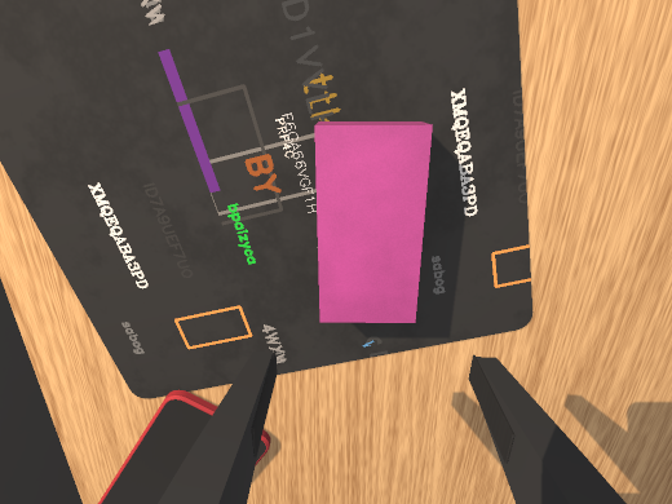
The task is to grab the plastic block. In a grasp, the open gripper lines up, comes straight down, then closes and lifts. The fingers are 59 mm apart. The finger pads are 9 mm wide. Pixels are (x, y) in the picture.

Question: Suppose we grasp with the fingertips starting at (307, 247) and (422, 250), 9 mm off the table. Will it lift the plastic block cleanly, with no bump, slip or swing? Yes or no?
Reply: Yes
